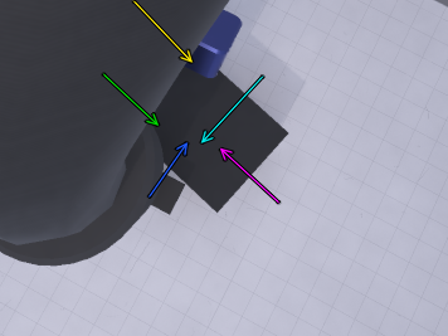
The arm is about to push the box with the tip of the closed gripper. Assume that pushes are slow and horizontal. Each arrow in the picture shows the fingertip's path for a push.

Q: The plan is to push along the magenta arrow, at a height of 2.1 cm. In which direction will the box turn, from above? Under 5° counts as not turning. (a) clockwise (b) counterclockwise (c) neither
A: c
